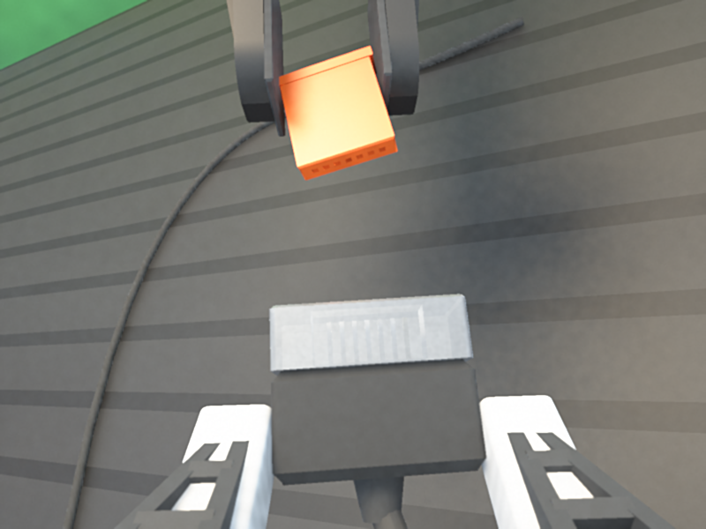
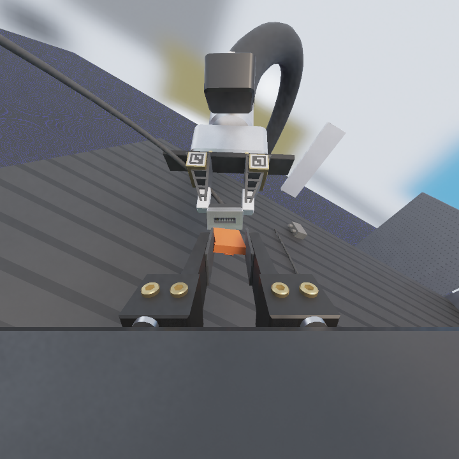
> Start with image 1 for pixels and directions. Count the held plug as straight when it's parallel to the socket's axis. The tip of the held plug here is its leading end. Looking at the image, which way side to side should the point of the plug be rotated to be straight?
Left
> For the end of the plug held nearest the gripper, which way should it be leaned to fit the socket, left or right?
right
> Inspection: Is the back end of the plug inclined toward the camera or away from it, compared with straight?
The back end is inclined 6° away from the camera.
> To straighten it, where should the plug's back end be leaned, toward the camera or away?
It should be leaned toward the camera.
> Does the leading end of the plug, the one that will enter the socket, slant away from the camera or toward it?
toward
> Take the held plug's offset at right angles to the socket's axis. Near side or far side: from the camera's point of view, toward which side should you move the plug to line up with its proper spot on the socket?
Far side
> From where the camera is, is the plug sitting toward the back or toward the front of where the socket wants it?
front
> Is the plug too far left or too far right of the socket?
left
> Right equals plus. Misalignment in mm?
-1 mm
